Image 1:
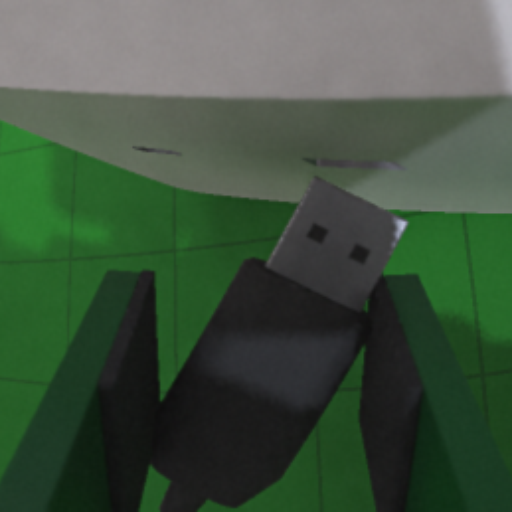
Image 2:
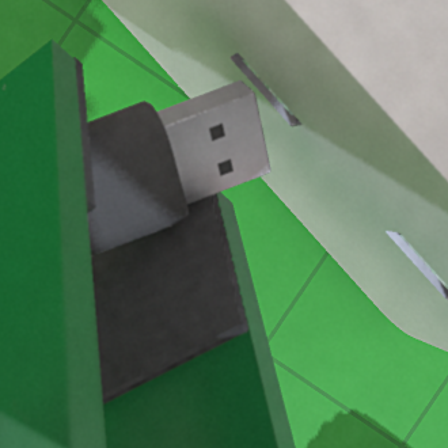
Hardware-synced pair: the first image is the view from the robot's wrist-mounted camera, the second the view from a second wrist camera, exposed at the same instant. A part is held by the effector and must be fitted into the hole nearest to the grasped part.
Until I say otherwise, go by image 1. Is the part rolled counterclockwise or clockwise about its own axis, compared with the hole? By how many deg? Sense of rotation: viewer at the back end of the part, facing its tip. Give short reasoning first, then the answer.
Across its tip, its midline runs from (314, 175) to (407, 220)
Matched to the hole, that would run from (320, 177) to (404, 219)
So it's rolled about 30° clockwise
Answer: clockwise, 30°
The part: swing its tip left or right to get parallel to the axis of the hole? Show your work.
Tip at (360, 198)
30 mm back along its center line: (237, 414)
If it were straight, that would be at (318, 451)
The difference has a component of 88.3 px left
At about 8.88 px/mm, that's 88.3 / 8.88 = 9.9 mm
Its back end leans asin(9.9 / 30) = 19° that way, so its tip points right
Answer: left
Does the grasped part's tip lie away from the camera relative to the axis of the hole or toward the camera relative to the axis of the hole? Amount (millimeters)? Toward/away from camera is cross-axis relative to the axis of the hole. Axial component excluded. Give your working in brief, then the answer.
Image 1: tip at (360, 198), hole at (353, 164)
Image 2: tip at (256, 126), hole at (265, 90)
Let g be the gap along the axis, d the offset away from image 1's camera, and s the offset to the right in image 1
s ≈ 1.4 mm
In image 1 it looks 3.8 mm out along the axis: 0.98 g + 0.18 d = 3.8
In image 2 it looks 2.7 mm across the axis (down is positive): -0.5 d + 0.87 s = 2.7
Solving: g = 4.4 mm, d = -3.0 mm
Answer: toward, 3.0 mm
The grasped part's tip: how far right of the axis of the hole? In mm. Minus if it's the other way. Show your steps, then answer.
Tip at (360, 198), hole at (353, 164)
Gap along the axis ≈ 4.4 mm
Pushed straight in, it lands at (365, 161)
Its miss has a component of 11.7 px right
Scale that way ≈ 8.45 px/mm
Offset = 11.7 / 8.45 = 1.4 mm
Answer: 1.4
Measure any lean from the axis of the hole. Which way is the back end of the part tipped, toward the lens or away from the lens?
Away from the lens
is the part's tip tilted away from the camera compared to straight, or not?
no
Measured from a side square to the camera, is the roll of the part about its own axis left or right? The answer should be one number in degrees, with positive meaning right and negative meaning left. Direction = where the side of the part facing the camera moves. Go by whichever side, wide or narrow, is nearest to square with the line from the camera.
5
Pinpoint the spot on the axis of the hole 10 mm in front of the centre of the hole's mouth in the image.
(341, 245)
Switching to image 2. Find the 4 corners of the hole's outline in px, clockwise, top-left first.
(229, 57), (237, 52), (302, 124), (291, 127)
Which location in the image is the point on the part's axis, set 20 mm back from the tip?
(109, 182)
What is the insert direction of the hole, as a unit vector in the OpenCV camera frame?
[0.75, -0.67, 0.00]
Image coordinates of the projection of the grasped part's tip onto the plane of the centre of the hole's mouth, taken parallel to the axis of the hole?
(282, 103)
